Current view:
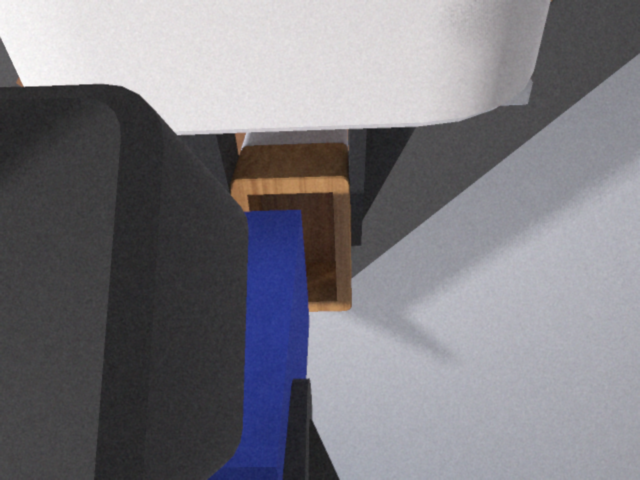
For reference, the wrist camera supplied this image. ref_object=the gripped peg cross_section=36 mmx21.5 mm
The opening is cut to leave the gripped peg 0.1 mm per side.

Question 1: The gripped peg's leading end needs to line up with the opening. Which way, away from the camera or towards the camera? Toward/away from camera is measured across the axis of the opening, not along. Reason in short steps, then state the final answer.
Tip at (264,270), opening at (295,251)
Gap along the axis ≈ 7.6 mm
Pushed straight in, it lands at (267,252)
Its miss has a component of 4.8 px away from the camera
Scale that way ≈ 2.97 px/mm
Offset = 4.8 / 2.97 = 1.6 mm
So: Towards
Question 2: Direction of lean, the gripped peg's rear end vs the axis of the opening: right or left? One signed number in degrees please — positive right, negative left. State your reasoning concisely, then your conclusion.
Tip at (264,270)
50 mm back along its center line: (235,438)
If it were straight, that would be at (235,438)
The difference has a component of 0.0 px right
At about 5.49 px/mm, that's 0.0 / 5.49 = 0.0 mm
Its rear end leans asin(0.0 / 50) = 0° that way
So: 0
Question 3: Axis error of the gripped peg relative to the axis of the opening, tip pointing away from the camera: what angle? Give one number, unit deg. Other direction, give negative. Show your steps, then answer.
If it were straight, the gripped peg would be seen about 39° from end-on
It's seen about 39° from end-on
Its rear end leans 39 - 39 = 0°
So: 0
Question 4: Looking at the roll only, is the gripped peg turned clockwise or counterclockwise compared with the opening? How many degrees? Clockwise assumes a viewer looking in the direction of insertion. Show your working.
Across its tip, its midline runs from (223,271) to (305,269)
Matched to the opening, that would run from (223,271) to (305,269)
So it's rolled about 0°
So: 0°
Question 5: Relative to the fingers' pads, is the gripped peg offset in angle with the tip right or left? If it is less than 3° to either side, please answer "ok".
ok
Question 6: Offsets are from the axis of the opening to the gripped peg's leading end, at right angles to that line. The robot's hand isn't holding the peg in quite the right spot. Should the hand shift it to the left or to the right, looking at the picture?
It should shift it to the right.
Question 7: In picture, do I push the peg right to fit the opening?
Yes
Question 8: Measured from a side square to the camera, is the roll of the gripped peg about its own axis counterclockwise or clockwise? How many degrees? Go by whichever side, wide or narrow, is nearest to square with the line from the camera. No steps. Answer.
14° counterclockwise
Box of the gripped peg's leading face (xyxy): [212, 209, 309, 321]
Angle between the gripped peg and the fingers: 0°
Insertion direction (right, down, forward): [0.02, -0.57, 0.82]
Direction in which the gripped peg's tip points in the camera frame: [0.02, -0.57, 0.82]
